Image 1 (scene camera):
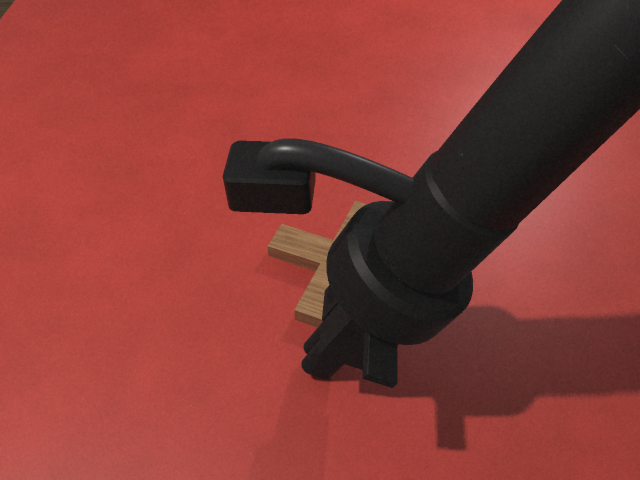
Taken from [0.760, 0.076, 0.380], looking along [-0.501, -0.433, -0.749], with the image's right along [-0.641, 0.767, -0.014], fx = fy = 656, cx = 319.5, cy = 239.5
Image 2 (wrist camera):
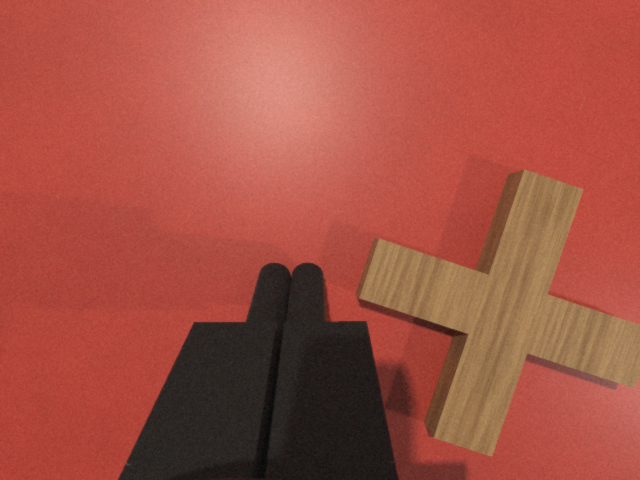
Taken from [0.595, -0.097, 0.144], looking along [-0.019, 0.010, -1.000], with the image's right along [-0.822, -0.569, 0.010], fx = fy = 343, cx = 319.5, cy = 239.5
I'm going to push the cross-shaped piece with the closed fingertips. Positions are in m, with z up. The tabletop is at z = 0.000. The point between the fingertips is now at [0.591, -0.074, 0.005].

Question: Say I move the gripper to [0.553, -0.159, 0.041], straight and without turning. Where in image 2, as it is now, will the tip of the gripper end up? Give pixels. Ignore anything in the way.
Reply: [548, 141]

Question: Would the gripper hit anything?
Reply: Yes

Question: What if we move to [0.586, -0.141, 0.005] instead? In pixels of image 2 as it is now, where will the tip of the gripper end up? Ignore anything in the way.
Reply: [397, 156]

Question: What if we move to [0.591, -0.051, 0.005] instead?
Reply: [260, 331]

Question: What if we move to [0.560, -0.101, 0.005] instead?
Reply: [392, 273]

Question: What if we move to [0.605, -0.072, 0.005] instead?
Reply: [260, 270]
